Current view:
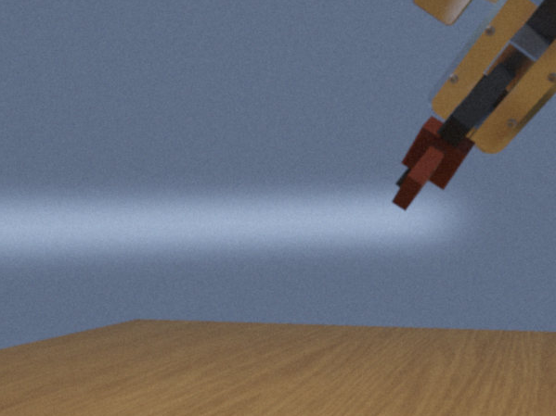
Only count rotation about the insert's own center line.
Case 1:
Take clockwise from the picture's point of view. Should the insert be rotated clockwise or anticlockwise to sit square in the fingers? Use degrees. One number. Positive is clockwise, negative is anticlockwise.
6
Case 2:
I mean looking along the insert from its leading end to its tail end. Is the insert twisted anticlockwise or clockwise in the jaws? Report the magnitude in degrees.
anticlockwise, 6°
